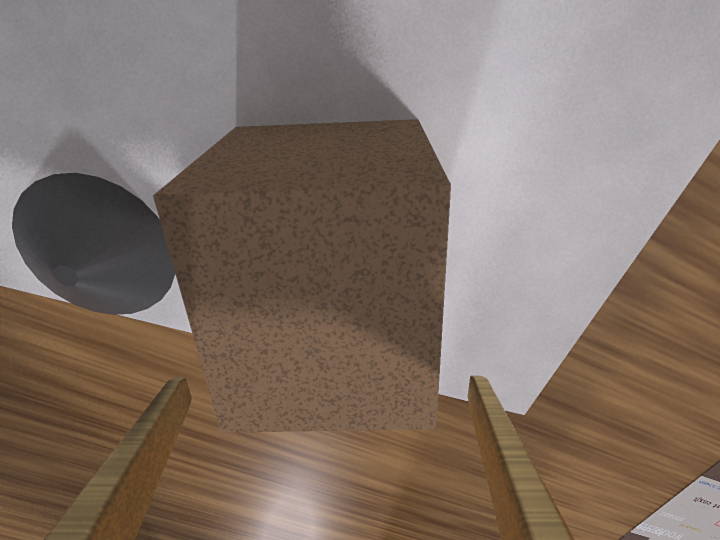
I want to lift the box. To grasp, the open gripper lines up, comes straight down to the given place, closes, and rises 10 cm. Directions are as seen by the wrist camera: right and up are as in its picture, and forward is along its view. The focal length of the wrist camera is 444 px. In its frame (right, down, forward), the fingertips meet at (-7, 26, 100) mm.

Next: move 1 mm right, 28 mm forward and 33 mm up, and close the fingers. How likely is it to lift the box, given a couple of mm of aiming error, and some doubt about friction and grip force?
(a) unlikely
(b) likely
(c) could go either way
c

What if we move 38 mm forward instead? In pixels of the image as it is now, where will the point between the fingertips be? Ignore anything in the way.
(336, 355)

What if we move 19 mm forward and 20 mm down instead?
(332, 444)

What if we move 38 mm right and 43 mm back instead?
(603, 477)

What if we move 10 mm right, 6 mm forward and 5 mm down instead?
(371, 400)

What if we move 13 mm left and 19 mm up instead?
(268, 301)

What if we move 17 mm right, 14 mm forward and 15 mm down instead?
(396, 431)

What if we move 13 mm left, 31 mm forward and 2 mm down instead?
(290, 365)
